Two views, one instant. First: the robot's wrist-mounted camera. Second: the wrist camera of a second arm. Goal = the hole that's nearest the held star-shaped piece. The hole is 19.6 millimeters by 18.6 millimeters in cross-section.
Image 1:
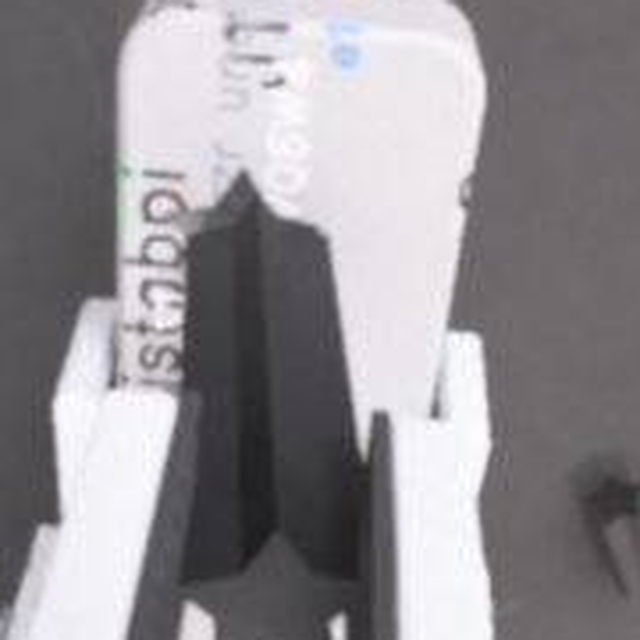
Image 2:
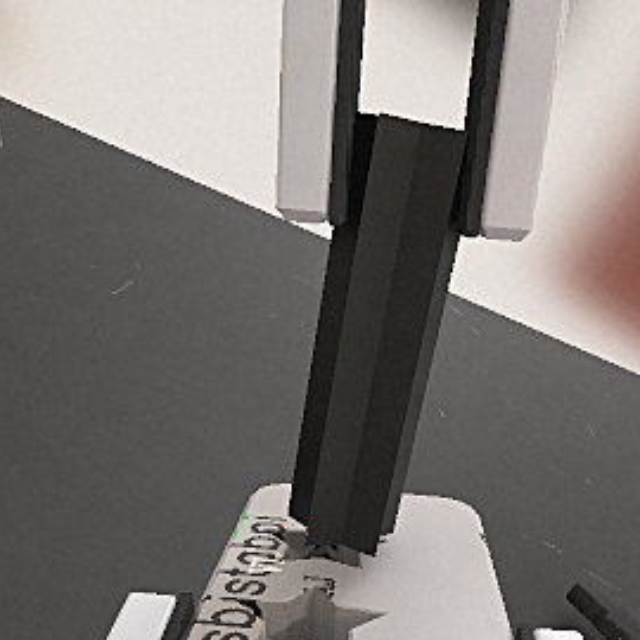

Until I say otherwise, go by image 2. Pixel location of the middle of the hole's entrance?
(324, 542)
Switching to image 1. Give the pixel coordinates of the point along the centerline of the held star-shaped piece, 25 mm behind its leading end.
(263, 377)
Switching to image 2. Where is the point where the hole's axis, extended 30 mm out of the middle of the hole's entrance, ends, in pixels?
(337, 349)
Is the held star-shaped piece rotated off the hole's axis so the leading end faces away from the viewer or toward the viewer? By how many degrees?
2° away
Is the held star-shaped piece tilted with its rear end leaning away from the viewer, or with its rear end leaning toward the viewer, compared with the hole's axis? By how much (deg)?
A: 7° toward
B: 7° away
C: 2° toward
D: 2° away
C
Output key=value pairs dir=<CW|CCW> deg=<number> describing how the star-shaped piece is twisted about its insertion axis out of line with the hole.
dir=CCW deg=3
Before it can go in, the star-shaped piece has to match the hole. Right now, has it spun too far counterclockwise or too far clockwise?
counterclockwise
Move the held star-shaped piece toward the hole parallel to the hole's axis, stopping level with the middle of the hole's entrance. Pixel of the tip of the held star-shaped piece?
(339, 544)
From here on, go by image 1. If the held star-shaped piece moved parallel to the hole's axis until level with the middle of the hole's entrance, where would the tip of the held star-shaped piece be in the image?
(258, 245)
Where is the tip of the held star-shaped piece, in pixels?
(257, 253)
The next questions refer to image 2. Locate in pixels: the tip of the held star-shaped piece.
(340, 531)
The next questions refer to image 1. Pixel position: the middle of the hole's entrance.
(238, 243)
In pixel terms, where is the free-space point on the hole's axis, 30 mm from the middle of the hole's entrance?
(213, 381)
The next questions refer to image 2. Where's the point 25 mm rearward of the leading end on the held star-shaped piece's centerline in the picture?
(370, 374)
